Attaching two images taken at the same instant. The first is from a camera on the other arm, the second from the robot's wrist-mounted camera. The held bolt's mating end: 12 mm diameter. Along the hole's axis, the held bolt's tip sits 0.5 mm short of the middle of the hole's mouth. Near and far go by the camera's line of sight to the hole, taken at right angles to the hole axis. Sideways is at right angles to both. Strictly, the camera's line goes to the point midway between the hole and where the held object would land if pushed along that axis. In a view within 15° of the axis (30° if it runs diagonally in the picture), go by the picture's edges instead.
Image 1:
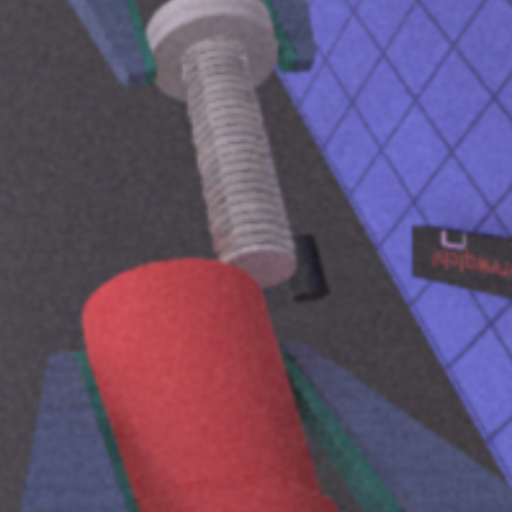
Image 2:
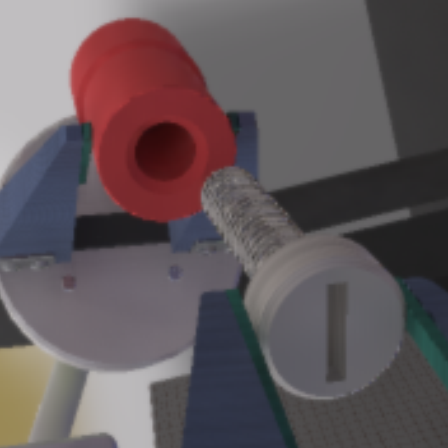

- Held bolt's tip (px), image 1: (258, 269)
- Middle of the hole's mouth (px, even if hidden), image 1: (171, 306)
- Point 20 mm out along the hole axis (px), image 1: (148, 202)
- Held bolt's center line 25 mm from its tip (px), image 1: (230, 141)
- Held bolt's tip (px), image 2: (228, 193)
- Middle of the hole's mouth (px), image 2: (167, 155)
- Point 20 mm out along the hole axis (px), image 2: (186, 195)
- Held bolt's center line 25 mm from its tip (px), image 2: (272, 249)
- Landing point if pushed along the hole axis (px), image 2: (228, 192)
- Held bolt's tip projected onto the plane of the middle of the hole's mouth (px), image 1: (259, 272)
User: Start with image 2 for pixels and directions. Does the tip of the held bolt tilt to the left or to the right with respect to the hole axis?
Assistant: Left
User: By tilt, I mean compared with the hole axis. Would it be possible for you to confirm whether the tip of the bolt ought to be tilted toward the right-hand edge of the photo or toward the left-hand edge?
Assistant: It ought to be tilted toward the right-hand edge.
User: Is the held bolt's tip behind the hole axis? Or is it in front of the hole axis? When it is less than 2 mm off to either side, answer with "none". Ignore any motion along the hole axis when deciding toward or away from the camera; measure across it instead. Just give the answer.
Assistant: Behind
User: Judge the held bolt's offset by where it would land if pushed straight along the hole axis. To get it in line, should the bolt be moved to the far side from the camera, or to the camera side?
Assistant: To the camera side, 12.9 mm.
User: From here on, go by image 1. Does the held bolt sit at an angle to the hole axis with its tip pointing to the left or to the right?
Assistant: Left
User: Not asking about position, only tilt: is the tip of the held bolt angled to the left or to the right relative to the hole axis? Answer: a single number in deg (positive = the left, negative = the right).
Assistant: 4
